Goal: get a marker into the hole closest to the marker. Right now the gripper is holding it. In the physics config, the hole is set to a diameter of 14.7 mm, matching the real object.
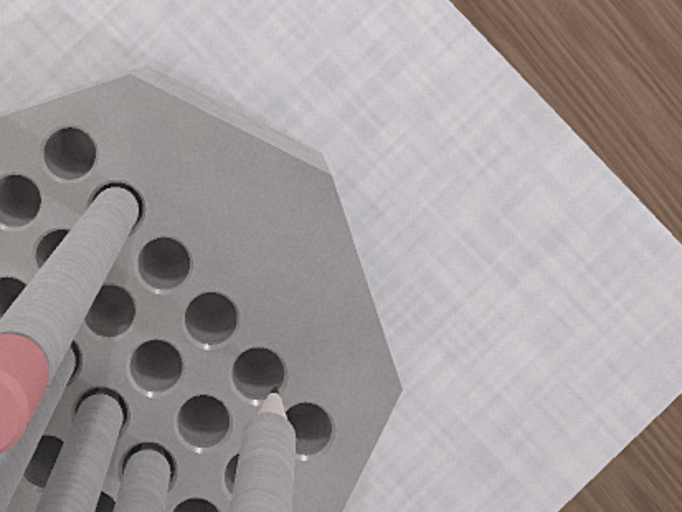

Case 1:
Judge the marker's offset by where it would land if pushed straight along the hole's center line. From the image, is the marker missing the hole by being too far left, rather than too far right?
No
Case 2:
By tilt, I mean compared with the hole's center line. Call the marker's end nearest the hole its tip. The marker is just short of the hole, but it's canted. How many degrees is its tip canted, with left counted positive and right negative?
-5°
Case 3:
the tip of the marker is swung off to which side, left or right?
right
